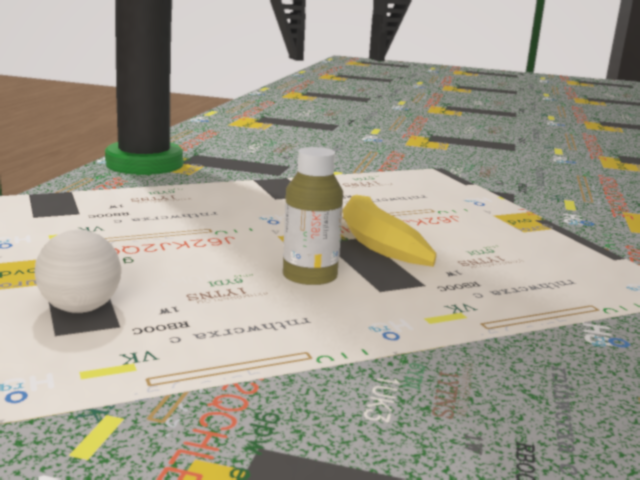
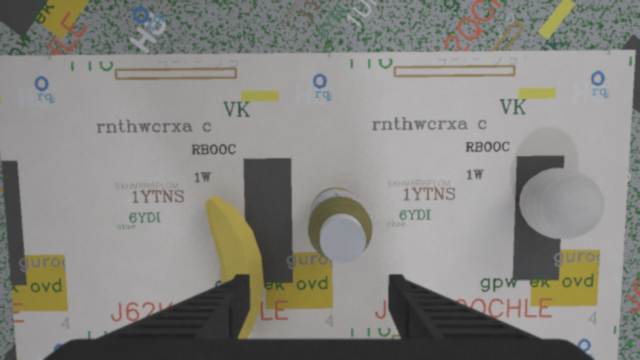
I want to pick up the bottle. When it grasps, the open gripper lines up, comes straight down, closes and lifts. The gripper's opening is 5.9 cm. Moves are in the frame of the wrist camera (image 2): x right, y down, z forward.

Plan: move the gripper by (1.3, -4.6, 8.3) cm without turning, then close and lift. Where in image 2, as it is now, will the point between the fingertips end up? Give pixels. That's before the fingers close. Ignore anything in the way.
(338, 183)

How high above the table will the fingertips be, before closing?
8.2 cm

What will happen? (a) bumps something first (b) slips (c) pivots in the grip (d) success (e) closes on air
e

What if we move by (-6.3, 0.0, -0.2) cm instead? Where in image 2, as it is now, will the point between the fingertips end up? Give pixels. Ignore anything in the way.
(171, 293)

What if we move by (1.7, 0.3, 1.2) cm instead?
(355, 289)
